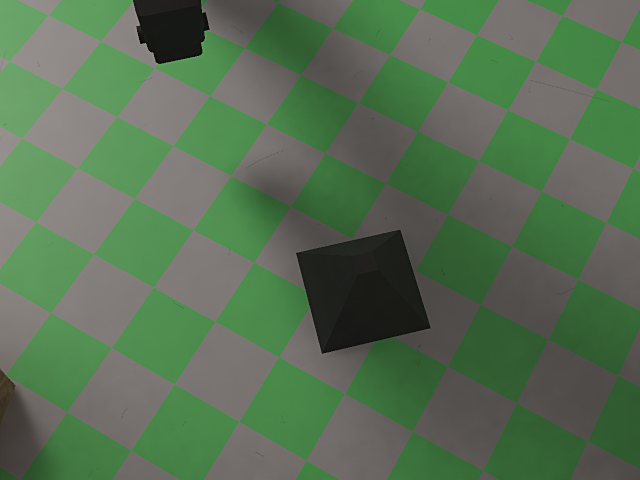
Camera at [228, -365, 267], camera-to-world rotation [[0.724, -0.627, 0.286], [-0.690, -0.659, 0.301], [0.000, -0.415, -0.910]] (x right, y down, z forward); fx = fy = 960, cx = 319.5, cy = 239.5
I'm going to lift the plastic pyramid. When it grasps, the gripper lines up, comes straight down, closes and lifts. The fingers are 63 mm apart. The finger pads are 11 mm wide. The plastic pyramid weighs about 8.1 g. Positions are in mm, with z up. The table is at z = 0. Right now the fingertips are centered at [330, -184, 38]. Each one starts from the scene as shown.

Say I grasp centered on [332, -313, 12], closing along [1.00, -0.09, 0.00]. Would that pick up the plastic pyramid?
No.

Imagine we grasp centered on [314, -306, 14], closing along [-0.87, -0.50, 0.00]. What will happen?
It slips out of the fingers as they lift.

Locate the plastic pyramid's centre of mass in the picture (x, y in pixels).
[363, 282]
